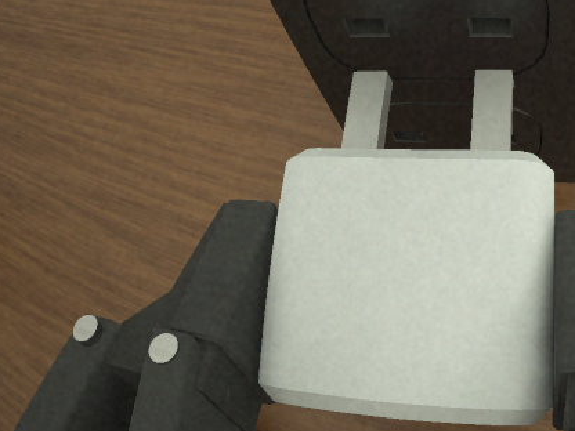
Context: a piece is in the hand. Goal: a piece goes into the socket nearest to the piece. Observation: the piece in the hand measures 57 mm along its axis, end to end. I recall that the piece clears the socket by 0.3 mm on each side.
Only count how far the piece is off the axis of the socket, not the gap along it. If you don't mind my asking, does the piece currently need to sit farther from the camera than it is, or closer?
closer

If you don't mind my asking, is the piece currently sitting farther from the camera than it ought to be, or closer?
farther

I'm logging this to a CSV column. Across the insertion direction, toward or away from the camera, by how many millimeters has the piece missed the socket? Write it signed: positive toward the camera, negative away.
-6.2

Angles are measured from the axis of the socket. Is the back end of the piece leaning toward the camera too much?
No

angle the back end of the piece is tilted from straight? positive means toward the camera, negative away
-2.8°

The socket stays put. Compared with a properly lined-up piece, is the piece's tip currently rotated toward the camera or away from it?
The tip is rotated 2.8° toward the camera.

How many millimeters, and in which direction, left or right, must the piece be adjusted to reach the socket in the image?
2.1 mm, left

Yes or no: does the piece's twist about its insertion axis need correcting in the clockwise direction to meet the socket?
Yes
